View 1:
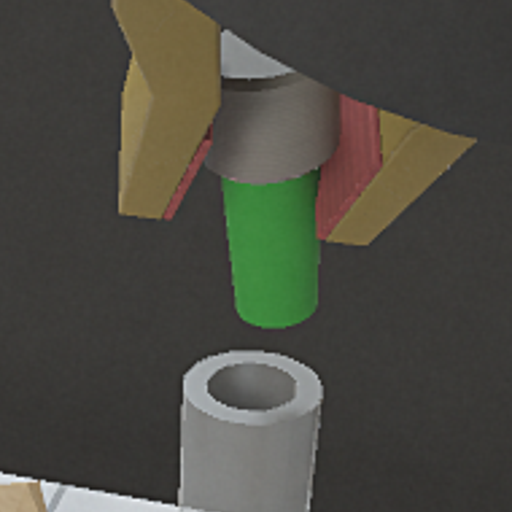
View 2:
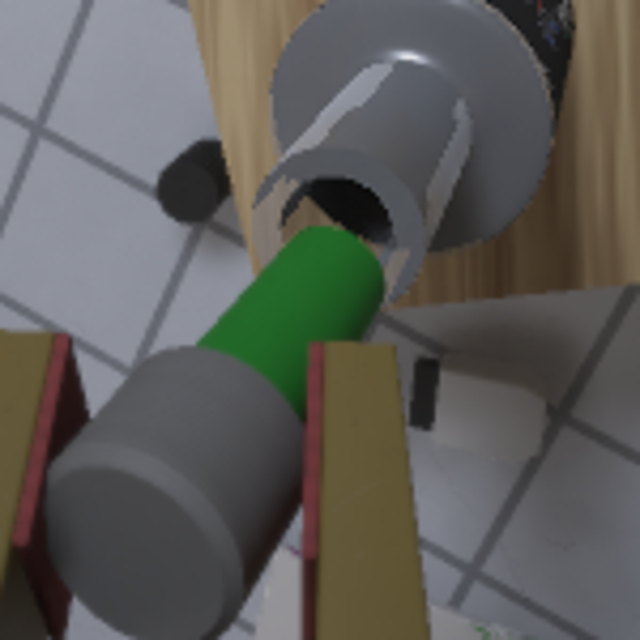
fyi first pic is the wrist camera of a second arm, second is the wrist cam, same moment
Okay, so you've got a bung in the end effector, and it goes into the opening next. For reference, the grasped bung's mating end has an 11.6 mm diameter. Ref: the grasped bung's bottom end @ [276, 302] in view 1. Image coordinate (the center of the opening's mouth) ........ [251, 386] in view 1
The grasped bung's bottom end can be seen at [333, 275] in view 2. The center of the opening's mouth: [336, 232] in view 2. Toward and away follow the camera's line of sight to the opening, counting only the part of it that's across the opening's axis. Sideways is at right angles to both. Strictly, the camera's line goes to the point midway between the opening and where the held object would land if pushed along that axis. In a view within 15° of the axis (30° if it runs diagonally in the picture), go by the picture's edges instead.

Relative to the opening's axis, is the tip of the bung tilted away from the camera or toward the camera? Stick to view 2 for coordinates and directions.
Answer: Toward
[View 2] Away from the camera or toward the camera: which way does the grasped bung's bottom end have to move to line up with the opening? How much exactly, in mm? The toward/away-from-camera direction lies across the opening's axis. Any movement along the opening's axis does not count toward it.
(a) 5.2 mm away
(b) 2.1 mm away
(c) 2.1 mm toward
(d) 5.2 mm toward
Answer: b
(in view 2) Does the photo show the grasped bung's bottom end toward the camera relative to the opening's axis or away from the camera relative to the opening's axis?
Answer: Toward
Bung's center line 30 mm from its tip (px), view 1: [267, 104]
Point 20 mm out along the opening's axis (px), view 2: [283, 315]
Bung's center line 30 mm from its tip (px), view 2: [181, 486]
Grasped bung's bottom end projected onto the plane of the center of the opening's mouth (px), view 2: [361, 226]
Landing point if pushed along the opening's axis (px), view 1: [270, 380]
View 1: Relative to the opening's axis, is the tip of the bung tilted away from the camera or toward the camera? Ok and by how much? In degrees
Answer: Away, 10 degrees
